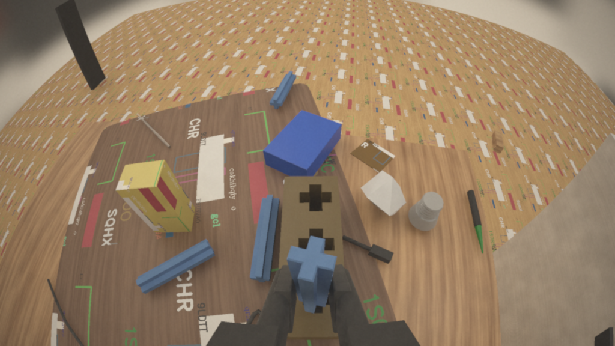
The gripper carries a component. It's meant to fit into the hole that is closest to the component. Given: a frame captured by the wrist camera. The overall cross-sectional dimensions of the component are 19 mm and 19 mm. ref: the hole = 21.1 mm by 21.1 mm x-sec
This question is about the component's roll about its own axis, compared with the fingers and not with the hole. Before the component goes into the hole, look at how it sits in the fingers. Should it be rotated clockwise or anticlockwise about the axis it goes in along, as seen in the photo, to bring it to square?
It should be rotated anticlockwise.
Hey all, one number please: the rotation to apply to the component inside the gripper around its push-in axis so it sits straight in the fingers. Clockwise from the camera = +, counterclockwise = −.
-15°
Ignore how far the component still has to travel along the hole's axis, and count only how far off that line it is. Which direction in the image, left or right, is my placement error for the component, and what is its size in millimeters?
Left, 3 mm
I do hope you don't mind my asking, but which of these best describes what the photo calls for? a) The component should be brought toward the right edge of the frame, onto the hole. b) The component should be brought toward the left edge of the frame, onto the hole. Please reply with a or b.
a
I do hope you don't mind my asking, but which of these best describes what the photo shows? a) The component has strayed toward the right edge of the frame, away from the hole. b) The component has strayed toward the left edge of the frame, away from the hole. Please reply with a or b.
b
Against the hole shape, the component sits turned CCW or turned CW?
CW
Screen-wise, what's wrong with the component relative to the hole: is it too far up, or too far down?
It's too far down on the screen.
